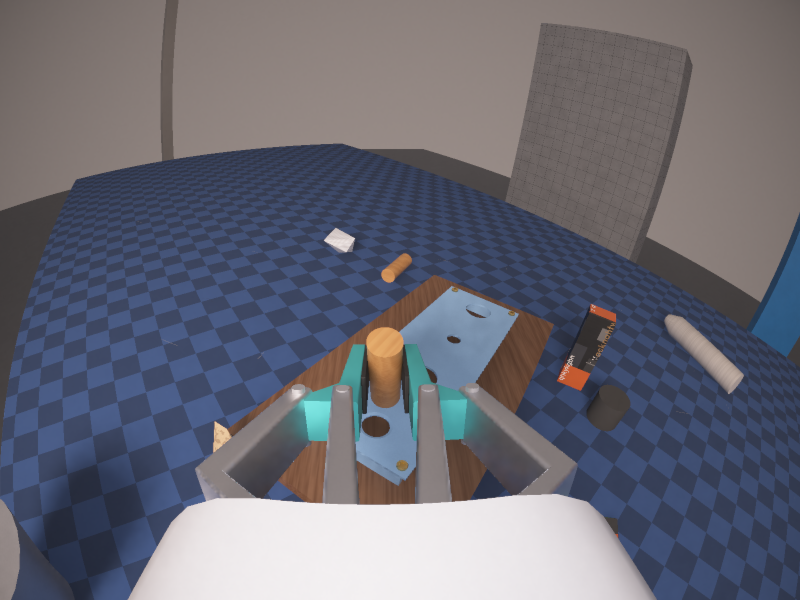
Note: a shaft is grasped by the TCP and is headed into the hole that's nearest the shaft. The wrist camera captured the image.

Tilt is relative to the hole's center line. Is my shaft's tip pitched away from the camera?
Yes.
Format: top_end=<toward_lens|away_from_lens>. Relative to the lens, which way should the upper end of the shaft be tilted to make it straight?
top_end=away_from_lens
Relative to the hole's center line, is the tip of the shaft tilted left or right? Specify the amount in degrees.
4° right
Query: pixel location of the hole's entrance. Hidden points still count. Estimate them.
[375, 424]
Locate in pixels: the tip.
[385, 394]
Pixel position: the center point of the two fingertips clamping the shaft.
[385, 360]
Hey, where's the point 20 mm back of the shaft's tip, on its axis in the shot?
[385, 374]
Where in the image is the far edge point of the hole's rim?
[377, 414]
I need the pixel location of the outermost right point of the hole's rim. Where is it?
[390, 427]
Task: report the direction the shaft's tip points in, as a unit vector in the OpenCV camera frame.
[-0.03, 0.67, 0.74]
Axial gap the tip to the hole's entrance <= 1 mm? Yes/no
No
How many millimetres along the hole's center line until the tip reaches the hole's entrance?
25 mm
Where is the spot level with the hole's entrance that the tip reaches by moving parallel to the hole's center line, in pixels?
[380, 425]
